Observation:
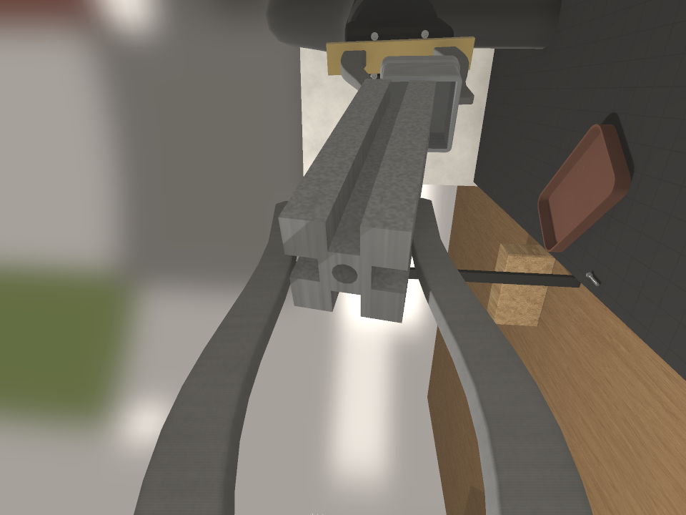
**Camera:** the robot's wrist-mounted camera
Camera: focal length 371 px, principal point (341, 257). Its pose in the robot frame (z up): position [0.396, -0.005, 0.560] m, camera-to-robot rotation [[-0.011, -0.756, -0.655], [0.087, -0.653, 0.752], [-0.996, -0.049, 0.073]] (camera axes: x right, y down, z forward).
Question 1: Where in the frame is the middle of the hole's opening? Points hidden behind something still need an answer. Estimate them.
(418, 116)

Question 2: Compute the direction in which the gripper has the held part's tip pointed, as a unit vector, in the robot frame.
[0.01, 0.99, -0.15]

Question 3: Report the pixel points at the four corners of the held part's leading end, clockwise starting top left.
(365, 78), (436, 80), (427, 148), (365, 144)

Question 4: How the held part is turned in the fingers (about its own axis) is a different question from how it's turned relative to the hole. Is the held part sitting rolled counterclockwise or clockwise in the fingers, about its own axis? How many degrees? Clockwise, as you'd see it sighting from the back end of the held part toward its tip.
0°

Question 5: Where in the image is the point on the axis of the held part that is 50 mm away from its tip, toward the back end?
(380, 166)

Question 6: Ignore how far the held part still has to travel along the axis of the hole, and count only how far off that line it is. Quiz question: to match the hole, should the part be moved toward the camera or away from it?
Away from it

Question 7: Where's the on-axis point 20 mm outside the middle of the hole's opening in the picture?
(419, 134)

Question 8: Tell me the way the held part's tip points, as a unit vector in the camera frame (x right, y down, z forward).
[0.23, -0.65, 0.73]

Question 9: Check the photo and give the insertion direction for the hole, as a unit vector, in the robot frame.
[0.00, 1.00, -0.04]

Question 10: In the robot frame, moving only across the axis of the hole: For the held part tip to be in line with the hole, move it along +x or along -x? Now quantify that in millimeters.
-x, 2.7 mm

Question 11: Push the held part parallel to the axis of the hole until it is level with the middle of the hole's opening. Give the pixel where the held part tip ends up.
(398, 110)

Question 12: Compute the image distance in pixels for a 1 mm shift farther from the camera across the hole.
2.1

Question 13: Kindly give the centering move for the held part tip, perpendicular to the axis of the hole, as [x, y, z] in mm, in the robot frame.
[-2.7, -0.4, -9.4]

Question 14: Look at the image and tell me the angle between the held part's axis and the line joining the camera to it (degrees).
21°

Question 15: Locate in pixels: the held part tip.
(398, 115)

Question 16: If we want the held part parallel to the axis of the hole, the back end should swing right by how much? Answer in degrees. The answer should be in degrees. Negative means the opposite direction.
+6

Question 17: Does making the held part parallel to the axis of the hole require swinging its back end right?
yes

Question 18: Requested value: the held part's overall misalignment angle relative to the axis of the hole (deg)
6°
